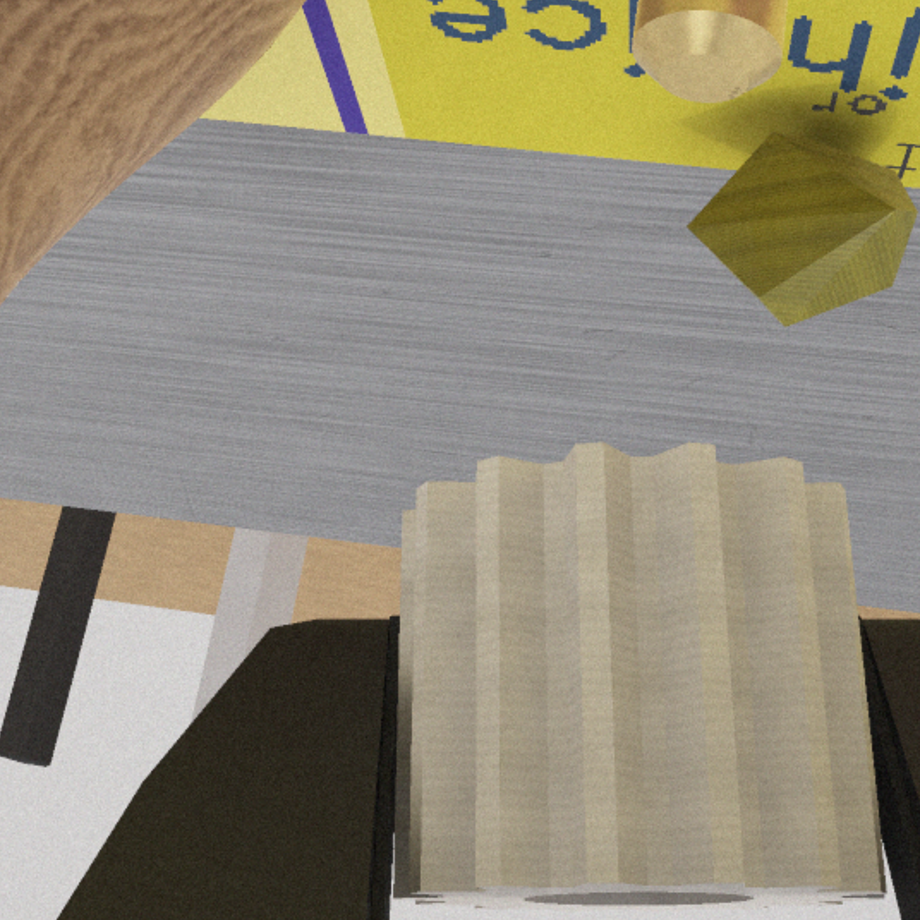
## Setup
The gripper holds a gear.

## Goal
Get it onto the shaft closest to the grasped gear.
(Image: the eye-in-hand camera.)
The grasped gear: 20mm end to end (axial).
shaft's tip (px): (703, 79)
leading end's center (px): (622, 514)
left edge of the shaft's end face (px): (658, 74)
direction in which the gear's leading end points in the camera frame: [0.00, -0.91, 0.42]
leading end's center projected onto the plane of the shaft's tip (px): (680, 66)

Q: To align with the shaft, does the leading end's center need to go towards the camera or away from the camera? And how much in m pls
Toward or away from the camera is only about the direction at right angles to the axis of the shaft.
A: 0.001 m away

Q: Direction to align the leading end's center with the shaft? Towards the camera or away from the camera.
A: away

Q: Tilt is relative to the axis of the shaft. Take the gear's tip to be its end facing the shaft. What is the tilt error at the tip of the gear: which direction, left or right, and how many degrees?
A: Left, 9.3°

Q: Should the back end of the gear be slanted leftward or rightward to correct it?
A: It should be slanted leftward.

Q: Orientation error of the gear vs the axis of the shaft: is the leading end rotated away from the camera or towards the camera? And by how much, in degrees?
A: 1.6° away
